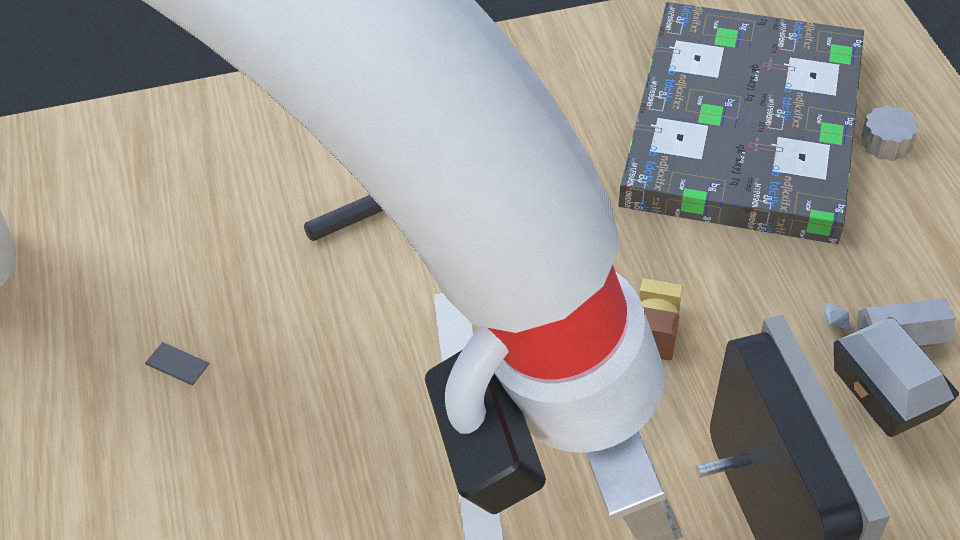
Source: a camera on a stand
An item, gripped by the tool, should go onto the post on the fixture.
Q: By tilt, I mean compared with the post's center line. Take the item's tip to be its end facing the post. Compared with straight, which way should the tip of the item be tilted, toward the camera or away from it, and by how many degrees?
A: Away from the camera, 18.6°
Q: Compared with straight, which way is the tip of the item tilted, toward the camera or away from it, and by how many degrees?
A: Toward the camera, 18.6°
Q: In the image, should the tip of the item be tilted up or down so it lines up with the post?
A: down
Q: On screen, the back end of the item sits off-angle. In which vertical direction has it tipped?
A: Down
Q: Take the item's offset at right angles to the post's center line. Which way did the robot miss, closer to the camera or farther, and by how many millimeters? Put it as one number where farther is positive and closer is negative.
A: +7.8 mm
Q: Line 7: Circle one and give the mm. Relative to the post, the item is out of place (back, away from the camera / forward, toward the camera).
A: Back, away from the camera, 7.8 mm
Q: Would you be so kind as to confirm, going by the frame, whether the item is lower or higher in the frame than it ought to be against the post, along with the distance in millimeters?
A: Lower, 10.6 mm
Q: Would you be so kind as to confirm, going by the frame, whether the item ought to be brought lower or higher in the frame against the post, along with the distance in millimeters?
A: Higher, 10.6 mm
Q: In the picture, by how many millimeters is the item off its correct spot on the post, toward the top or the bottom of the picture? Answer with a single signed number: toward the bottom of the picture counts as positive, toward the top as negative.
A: +10.6 mm
